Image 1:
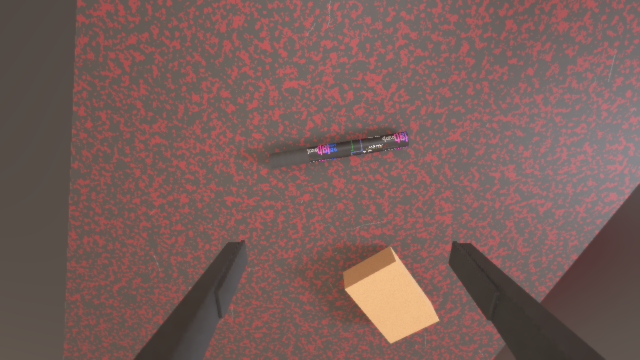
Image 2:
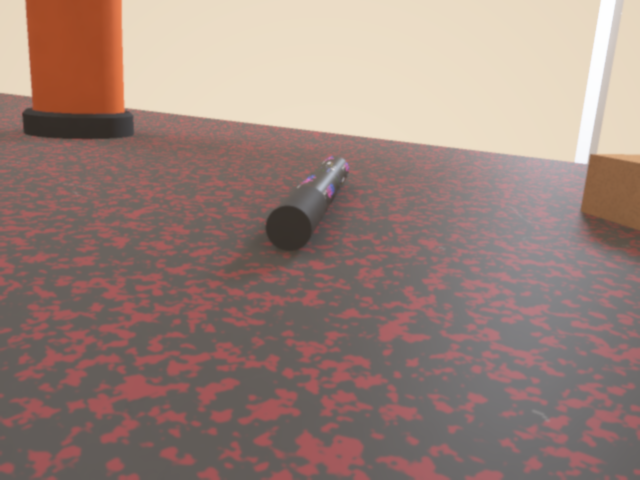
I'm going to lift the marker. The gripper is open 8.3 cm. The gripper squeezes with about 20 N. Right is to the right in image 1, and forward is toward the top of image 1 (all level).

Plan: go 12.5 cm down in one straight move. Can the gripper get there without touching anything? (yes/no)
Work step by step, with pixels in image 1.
Path of the gripper's tip: [347, 251] to [335, 164]
Height above the table: 18.3 cm to 5.7 cm
Nothing is in the way.
Answer: yes
